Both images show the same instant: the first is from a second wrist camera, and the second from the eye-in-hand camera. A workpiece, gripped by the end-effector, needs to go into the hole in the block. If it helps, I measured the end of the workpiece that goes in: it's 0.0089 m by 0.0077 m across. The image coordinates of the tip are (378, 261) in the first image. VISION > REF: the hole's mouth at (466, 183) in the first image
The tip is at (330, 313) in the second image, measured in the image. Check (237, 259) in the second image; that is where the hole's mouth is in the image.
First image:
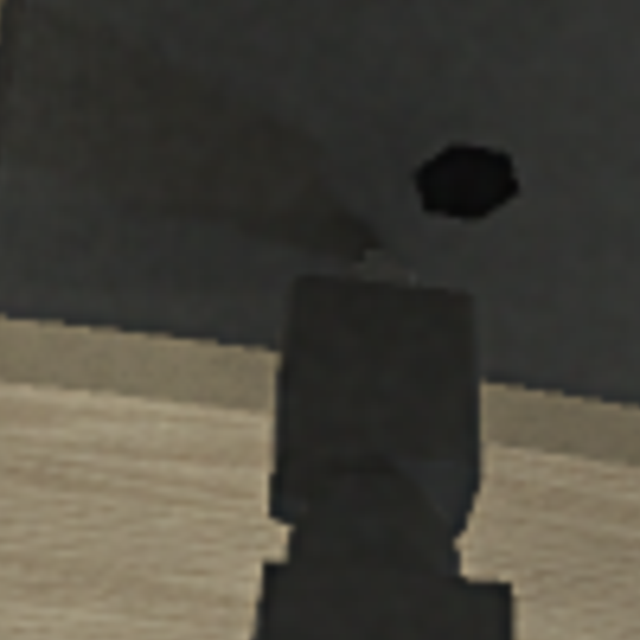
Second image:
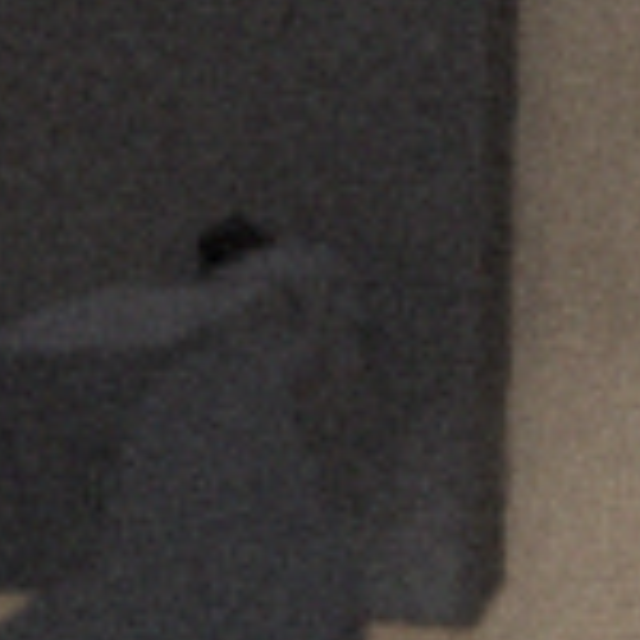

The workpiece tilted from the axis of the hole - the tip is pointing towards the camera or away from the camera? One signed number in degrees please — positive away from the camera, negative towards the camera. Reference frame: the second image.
-1
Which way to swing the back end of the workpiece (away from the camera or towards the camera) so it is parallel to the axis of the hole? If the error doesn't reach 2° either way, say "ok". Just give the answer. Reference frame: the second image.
ok
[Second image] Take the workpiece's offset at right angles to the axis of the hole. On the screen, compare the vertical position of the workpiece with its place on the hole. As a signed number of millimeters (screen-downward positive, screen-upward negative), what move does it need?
-8.7 mm
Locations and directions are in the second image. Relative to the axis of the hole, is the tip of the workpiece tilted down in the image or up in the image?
Up
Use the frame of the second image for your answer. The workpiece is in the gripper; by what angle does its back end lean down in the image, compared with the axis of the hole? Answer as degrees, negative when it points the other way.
2
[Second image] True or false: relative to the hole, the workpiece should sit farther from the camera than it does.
True
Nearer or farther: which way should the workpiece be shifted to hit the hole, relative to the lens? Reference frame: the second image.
Farther
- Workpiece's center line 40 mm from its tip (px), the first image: (372, 625)
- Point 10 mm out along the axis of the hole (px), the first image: (473, 262)
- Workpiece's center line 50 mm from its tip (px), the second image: (168, 412)
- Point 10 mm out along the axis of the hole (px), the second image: (207, 268)
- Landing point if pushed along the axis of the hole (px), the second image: (331, 312)
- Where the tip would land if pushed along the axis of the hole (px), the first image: (378, 256)
